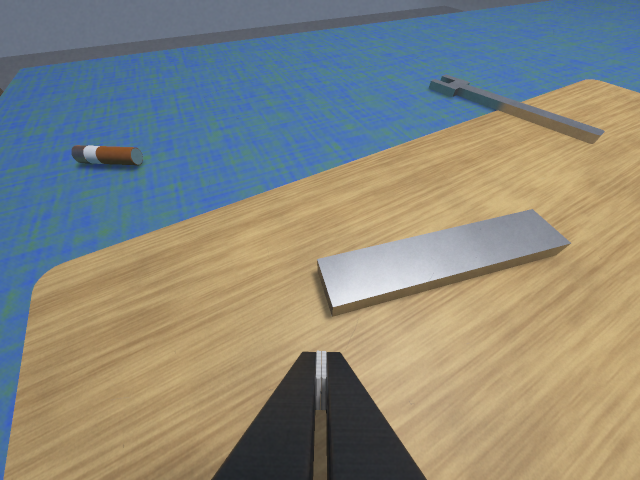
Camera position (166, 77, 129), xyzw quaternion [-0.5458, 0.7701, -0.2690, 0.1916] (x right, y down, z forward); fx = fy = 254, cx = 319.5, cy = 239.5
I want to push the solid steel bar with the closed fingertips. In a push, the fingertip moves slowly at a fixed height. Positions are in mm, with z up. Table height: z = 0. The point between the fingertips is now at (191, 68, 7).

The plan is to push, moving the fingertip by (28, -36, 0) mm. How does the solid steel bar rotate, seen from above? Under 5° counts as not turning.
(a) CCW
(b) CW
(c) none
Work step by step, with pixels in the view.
The push goes from (321, 365) to (368, 286).
In the view, it goes mostly up.
The center of mass is at (443, 257).
The push's line passes left of the center of mass.
Pushing up, left of the center of mass, turns it clockwise.
Answer: b
